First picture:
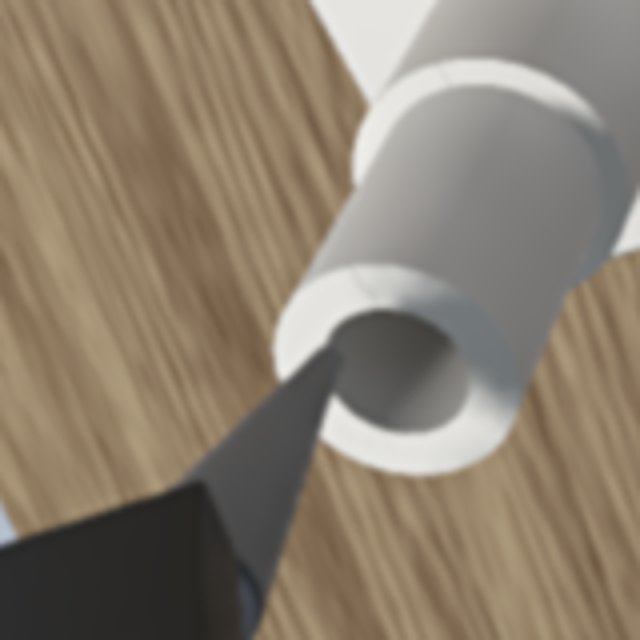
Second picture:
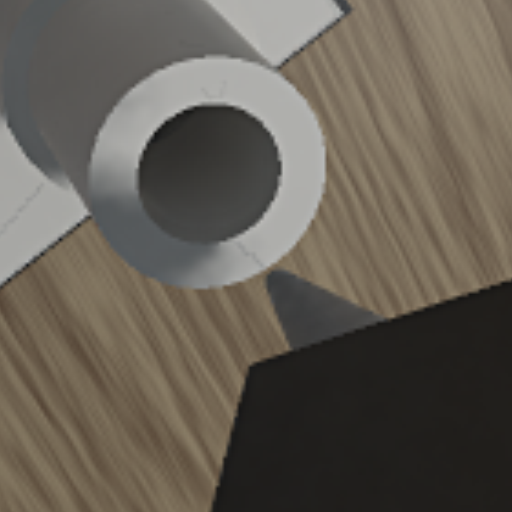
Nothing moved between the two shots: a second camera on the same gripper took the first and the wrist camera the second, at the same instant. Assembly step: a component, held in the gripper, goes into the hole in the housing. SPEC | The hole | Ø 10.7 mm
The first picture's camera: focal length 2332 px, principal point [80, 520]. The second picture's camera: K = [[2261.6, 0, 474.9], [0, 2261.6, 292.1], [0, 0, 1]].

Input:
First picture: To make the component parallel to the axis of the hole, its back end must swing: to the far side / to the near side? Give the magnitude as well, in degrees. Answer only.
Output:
near side, 1°
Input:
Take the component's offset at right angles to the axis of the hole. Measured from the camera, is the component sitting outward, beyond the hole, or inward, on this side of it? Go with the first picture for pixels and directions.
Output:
Inward
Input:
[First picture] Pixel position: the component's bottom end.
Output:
[329, 357]
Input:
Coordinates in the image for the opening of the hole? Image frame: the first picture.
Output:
[395, 372]
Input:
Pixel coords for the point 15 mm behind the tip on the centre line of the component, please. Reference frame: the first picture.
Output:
[243, 493]
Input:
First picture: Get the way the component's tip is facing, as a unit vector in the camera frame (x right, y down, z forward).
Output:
[0.42, -0.61, 0.68]
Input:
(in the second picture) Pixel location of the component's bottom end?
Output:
[277, 281]
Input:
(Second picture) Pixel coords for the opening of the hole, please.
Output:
[209, 174]
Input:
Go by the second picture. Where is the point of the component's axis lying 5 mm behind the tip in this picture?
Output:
[300, 305]
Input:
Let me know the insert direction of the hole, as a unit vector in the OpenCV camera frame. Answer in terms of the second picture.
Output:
[-0.35, -0.35, 0.87]
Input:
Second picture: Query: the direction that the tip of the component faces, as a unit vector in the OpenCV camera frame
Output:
[-0.39, -0.34, 0.86]
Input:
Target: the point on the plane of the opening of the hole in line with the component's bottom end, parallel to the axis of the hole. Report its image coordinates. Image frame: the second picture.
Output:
[250, 245]
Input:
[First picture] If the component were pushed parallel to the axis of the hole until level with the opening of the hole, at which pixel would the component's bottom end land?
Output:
[362, 294]
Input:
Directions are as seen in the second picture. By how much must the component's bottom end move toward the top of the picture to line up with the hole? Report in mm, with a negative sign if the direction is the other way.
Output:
+5.9
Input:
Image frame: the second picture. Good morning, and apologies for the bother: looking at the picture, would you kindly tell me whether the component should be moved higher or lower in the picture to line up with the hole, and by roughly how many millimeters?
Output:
Higher, by 5.9 mm
